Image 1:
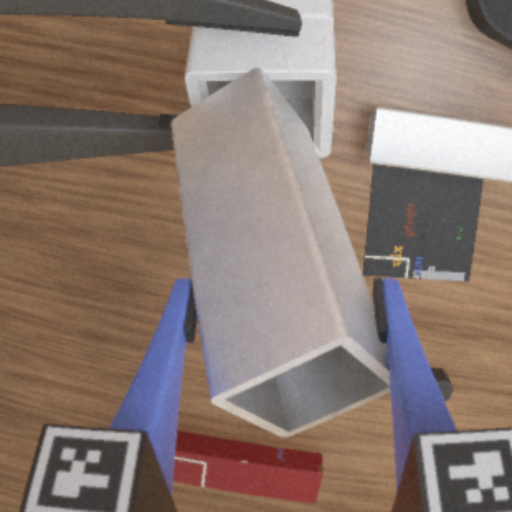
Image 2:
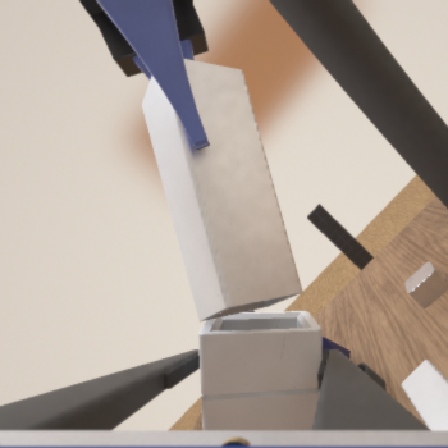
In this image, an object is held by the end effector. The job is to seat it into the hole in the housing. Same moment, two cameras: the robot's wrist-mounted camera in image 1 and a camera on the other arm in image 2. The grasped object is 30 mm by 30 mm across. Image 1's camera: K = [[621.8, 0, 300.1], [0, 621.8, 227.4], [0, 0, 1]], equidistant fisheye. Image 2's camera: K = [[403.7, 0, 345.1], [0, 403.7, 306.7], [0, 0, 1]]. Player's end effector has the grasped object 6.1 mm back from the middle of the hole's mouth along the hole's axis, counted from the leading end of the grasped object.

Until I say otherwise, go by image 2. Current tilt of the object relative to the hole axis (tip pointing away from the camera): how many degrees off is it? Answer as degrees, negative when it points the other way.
-13
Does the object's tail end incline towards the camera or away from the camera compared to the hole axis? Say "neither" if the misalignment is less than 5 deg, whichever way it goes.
away
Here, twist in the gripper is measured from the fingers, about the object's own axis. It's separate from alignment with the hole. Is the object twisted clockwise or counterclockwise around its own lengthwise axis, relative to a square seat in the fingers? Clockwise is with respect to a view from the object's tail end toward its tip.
counterclockwise
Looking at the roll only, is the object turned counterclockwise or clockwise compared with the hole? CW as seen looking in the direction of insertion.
counterclockwise
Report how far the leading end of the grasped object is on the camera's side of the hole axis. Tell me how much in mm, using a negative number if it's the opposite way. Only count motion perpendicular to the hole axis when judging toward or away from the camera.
5.7
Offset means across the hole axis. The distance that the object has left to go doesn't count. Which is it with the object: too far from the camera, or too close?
Too close to the camera, 5.7 mm.
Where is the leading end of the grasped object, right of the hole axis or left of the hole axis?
left
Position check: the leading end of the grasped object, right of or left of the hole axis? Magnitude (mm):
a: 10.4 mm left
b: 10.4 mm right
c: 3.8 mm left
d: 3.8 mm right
c
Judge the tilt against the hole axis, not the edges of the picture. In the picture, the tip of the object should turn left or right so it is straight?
left
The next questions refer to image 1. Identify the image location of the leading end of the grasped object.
(241,127)
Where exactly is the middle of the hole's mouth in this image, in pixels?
(262,118)
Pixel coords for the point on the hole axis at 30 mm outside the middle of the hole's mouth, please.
(259,207)
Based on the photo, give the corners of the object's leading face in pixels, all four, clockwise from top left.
(167,122), (259,64), (311,133), (227,182)
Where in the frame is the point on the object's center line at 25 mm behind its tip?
(257,187)
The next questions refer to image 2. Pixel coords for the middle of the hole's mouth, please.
(261,320)
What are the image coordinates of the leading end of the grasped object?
(250,307)
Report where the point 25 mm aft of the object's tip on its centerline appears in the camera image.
(233,241)
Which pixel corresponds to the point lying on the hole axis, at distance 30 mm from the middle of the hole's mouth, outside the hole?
(259,241)
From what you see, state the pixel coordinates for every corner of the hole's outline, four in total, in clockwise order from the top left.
(223,314), (296,313), (305,326), (216,329)
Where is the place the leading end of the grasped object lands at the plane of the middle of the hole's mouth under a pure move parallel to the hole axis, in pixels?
(251,323)
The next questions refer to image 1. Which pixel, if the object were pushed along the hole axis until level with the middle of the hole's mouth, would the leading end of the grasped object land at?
(242,110)
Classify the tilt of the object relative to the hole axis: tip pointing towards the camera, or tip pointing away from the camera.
away
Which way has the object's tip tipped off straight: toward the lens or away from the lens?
Away from the lens, by 15°.
